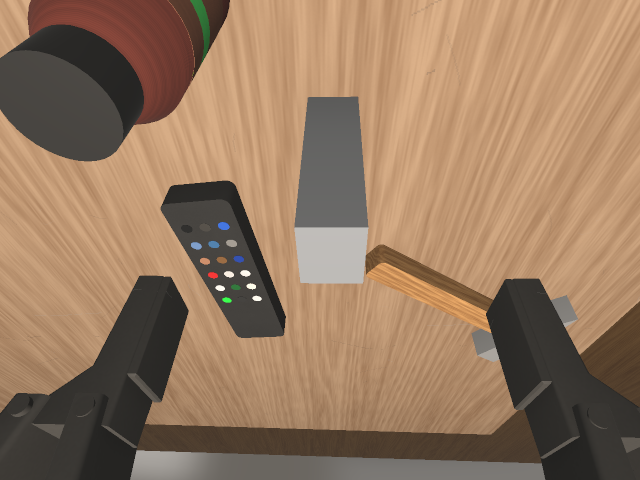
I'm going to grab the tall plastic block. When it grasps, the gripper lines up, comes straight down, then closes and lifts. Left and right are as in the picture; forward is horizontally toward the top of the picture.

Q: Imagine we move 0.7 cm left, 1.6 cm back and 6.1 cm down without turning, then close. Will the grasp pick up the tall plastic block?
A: Yes

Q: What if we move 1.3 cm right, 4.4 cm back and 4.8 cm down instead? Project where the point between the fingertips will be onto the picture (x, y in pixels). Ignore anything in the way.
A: (360, 263)

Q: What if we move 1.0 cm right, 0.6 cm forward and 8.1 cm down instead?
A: (357, 134)

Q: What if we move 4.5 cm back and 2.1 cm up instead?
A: (331, 413)

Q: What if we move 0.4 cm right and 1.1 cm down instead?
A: (347, 267)

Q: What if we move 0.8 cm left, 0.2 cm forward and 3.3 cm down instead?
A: (313, 217)

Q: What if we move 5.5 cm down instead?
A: (335, 182)

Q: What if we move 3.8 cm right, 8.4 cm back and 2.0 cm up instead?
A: (416, 446)

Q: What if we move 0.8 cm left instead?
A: (310, 294)
